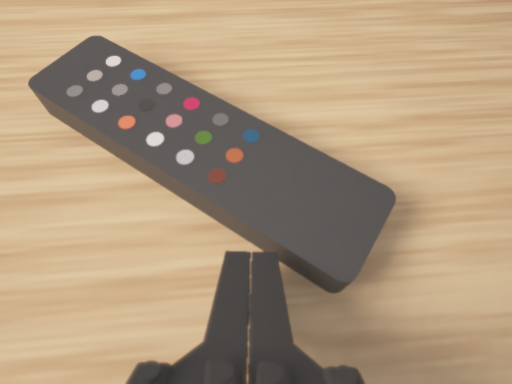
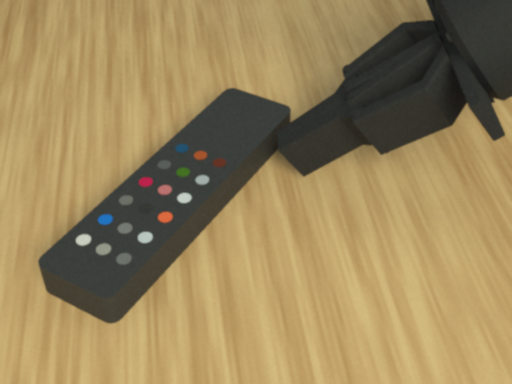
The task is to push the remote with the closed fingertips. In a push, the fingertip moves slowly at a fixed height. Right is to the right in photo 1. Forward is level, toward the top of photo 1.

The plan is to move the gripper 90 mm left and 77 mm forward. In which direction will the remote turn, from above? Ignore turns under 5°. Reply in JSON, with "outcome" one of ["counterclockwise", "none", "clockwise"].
{"outcome": "none"}

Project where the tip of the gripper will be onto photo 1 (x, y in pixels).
[56, 110]
